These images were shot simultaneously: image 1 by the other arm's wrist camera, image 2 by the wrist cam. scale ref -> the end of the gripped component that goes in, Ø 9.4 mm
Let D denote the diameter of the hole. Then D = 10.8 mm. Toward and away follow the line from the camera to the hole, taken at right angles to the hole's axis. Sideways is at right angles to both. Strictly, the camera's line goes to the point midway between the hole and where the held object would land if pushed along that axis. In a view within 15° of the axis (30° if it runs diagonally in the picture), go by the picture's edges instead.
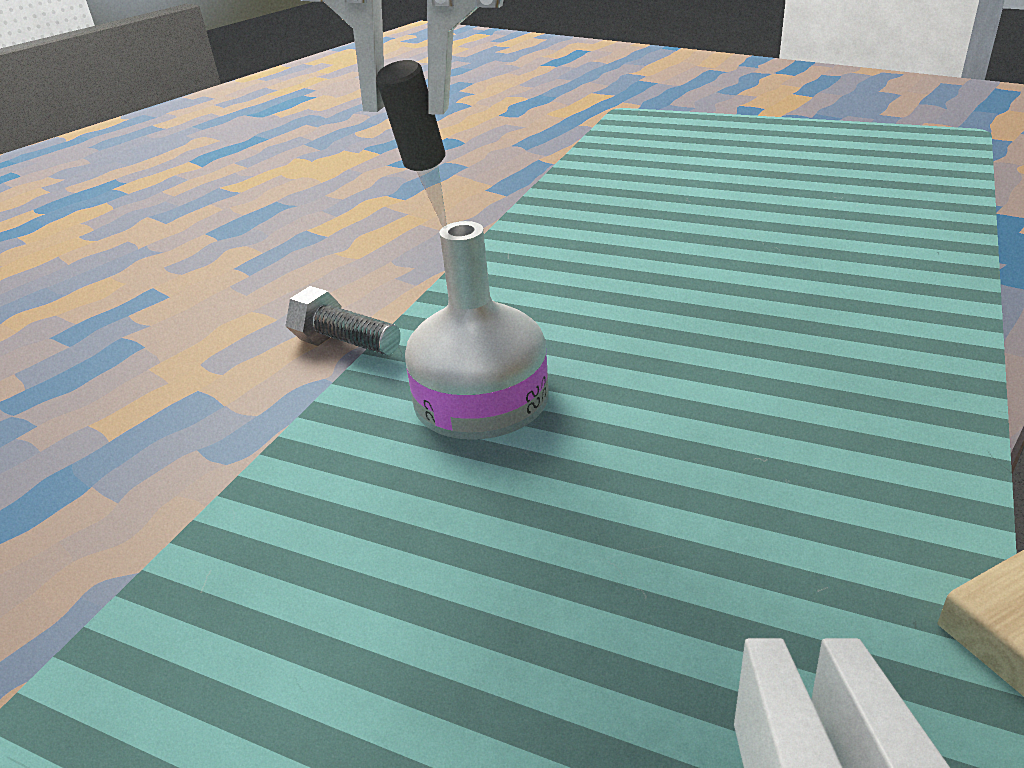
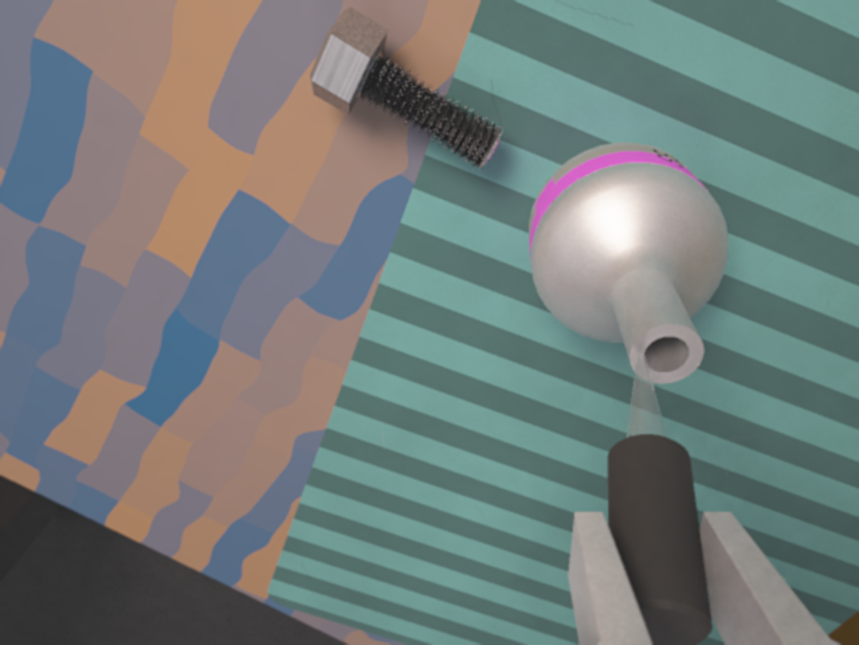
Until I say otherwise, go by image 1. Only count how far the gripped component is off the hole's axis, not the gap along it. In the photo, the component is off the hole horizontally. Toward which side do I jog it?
The right side
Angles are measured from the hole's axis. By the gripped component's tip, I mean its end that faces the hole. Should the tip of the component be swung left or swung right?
It should be swung left.
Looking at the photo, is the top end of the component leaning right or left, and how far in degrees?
Left, 8°
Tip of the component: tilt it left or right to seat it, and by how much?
Left by 8°
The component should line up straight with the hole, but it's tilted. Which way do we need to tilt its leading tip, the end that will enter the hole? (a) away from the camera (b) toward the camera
b
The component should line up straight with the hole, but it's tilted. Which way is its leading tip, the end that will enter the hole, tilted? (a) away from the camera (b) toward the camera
a
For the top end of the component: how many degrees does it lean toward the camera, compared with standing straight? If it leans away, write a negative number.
+9°
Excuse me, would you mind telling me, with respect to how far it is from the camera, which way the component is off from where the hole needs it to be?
Too far from the camera
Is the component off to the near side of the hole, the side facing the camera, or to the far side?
far
